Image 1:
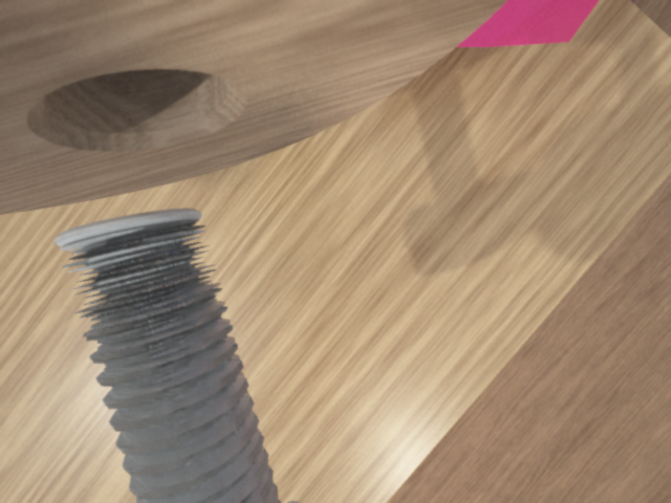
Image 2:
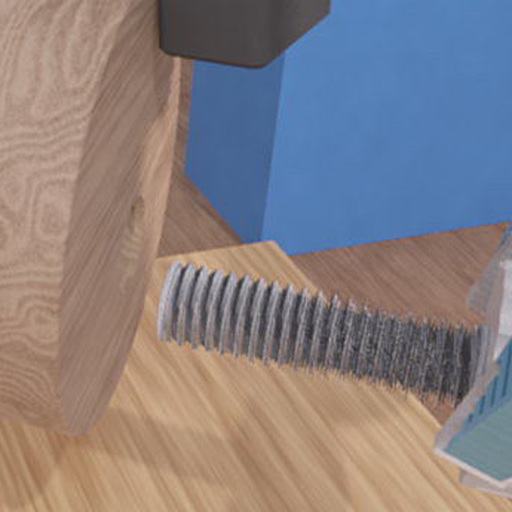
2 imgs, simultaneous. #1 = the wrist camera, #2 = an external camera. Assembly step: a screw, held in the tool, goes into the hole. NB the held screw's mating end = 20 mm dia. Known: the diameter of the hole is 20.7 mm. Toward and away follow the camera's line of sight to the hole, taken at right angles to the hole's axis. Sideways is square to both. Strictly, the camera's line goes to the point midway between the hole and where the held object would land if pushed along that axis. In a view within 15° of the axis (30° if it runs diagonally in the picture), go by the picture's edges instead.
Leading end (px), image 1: x=133, y=222

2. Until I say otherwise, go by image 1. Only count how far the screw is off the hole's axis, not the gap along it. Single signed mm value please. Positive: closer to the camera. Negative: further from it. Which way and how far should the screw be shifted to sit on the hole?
10.3

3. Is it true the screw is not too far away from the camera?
No
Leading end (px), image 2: x=166, y=300
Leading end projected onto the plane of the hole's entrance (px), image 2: x=120, y=290
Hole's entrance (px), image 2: x=131, y=245

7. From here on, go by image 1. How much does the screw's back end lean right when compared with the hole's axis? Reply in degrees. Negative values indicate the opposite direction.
-2

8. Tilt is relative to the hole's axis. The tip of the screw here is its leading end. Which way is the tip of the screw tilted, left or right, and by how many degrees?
Right, 2 degrees
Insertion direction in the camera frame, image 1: [-0.27, -0.96, -0.08]
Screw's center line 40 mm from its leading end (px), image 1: x=204, y=470
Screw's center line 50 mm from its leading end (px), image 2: x=396, y=352
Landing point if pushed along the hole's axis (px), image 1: x=110, y=150
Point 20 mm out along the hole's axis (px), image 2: x=216, y=261
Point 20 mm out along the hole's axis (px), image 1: x=198, y=269
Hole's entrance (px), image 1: x=150, y=118

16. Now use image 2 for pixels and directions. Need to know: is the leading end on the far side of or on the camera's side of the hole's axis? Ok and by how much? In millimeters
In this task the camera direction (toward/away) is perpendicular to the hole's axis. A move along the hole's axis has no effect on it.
Camera's side, 4.2 mm
